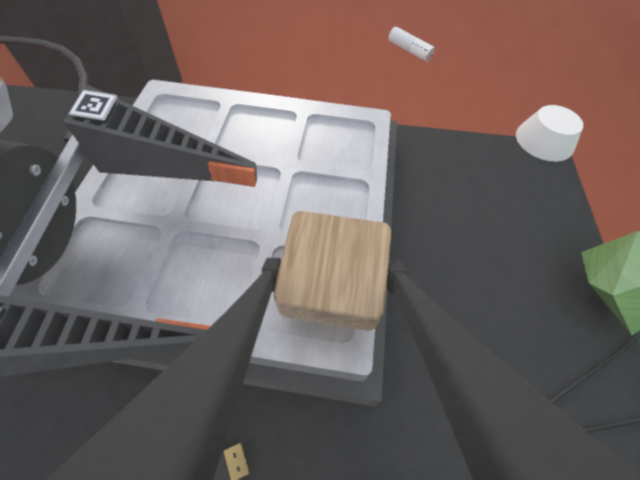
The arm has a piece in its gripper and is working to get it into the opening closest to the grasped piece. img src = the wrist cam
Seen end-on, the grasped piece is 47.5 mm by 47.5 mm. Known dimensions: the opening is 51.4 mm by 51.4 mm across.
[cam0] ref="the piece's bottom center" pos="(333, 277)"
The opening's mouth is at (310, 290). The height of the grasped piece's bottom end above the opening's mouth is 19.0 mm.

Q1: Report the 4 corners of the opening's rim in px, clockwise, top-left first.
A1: (274, 243), (362, 257), (353, 345), (252, 328)
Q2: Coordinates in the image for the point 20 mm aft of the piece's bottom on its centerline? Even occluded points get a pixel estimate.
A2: (334, 261)
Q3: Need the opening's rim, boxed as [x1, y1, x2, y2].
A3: [252, 243, 362, 345]
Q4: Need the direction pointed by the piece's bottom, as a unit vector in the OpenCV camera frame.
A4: [0.00, 0.46, 0.89]
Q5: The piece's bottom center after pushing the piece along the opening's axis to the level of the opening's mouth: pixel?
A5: (330, 293)
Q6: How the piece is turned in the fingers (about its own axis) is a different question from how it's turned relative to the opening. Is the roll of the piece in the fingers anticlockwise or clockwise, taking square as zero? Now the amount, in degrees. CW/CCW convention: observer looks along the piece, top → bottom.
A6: Clockwise, 8.5°
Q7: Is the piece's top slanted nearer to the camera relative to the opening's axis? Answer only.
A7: Yes
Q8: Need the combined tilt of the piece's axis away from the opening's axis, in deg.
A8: 4.7°
